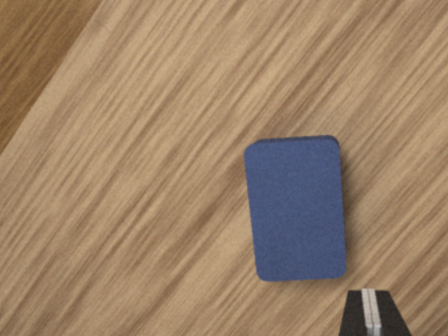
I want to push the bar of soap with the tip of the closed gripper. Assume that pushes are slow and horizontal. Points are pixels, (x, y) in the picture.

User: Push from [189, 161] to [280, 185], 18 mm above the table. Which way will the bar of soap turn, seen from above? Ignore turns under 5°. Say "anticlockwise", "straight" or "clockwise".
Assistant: clockwise

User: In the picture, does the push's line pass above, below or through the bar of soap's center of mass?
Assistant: Above it

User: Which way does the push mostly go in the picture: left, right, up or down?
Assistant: right
